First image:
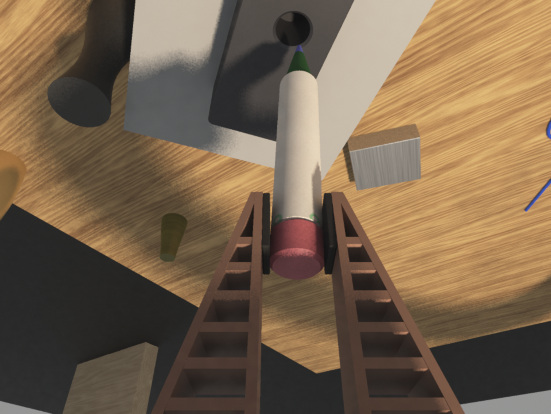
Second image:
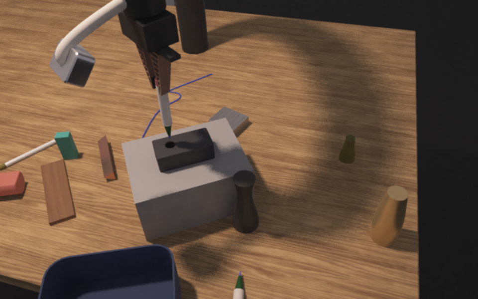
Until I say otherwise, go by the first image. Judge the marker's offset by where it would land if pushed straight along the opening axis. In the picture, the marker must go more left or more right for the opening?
More left
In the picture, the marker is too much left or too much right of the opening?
Too much right
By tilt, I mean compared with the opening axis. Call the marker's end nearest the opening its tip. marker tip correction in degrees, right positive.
-2
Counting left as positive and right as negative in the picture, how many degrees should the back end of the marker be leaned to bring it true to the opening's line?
-2°
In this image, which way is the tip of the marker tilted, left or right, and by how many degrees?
Right, 2 degrees
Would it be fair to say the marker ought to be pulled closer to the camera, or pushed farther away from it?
pulled
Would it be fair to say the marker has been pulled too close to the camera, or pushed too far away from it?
pushed
